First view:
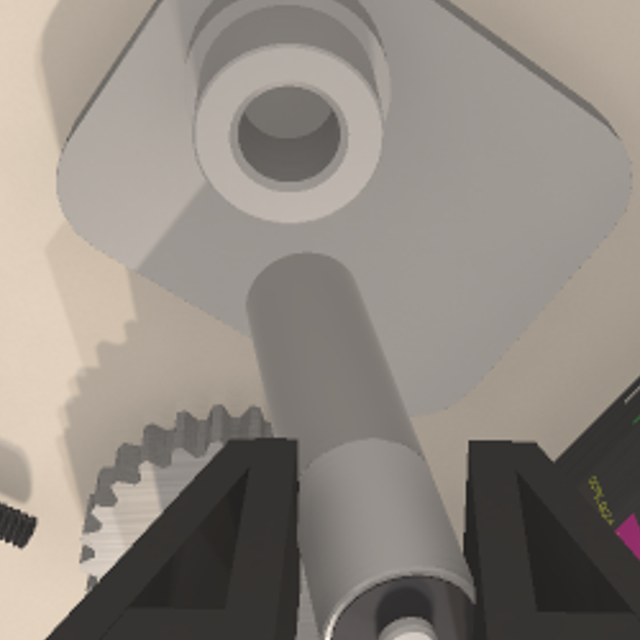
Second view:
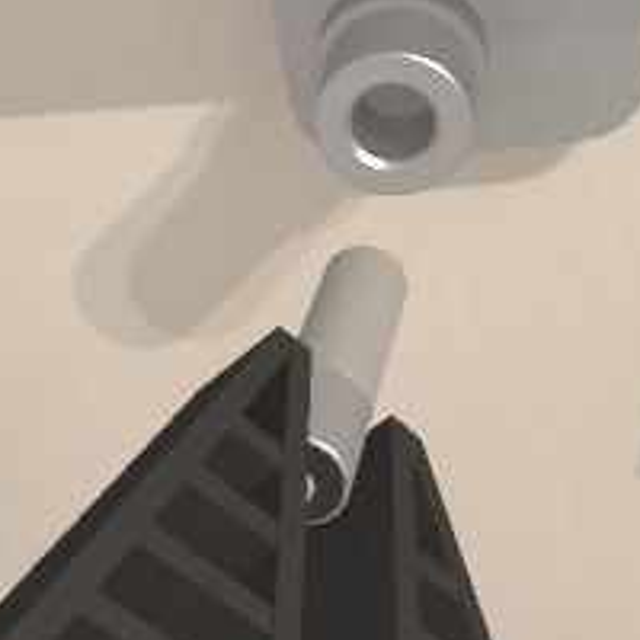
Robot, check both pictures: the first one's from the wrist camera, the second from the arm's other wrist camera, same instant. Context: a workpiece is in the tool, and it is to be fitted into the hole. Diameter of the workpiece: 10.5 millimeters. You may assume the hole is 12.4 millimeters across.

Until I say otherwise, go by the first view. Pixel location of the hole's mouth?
(289,137)
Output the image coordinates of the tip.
(302,301)
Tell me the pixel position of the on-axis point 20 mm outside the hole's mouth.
(292,206)
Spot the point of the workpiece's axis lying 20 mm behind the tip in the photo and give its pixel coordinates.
(339,423)
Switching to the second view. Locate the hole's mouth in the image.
(392,126)
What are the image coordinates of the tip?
(365,282)
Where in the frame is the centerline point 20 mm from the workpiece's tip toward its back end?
(338,363)
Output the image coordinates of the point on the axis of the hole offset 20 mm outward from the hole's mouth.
(384,193)
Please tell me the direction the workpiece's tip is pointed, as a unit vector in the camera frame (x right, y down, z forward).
[0.19, -0.42, 0.89]
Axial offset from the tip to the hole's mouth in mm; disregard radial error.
42 mm
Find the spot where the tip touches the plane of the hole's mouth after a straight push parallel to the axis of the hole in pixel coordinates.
(386,126)
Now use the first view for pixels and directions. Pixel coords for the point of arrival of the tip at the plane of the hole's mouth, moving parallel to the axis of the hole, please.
(294,132)
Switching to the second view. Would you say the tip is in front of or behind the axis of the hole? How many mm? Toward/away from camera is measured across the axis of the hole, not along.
0 mm
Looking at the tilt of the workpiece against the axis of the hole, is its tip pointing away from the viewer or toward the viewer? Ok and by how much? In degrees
5° away
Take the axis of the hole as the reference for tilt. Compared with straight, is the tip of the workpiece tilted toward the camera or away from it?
The tip is tilted 5° away from the camera.
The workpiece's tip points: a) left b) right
b
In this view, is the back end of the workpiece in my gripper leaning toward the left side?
Yes
